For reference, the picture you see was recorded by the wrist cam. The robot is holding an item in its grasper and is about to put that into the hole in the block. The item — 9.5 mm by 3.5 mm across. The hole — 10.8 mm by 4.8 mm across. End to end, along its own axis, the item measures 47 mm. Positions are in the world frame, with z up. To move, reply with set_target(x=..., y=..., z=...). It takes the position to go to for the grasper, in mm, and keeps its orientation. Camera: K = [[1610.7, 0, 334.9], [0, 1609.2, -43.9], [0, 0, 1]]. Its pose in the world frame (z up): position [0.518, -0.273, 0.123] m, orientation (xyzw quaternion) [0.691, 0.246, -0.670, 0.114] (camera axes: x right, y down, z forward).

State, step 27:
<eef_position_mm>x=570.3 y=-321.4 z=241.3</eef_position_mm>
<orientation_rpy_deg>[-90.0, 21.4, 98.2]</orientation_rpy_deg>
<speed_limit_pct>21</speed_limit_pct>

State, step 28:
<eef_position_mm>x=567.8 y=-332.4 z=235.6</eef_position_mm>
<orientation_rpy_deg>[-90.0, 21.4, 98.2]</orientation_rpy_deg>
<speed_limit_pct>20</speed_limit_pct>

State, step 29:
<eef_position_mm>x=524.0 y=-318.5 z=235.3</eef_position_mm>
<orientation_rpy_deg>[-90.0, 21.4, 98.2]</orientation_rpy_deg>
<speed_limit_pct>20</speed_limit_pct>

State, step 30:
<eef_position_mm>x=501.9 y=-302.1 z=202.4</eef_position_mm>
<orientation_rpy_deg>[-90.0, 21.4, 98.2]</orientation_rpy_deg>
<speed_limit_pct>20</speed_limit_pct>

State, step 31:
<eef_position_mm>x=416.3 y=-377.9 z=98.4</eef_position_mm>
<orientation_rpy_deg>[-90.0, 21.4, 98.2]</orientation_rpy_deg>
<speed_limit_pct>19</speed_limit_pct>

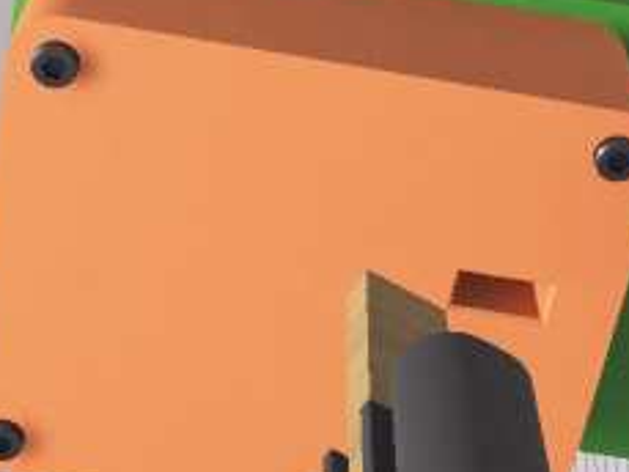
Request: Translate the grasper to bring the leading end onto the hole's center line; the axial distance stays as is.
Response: set_target(x=418.0, y=-389.6, z=82.6)

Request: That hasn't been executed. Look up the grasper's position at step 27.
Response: x=570.3 y=-321.4 z=241.3
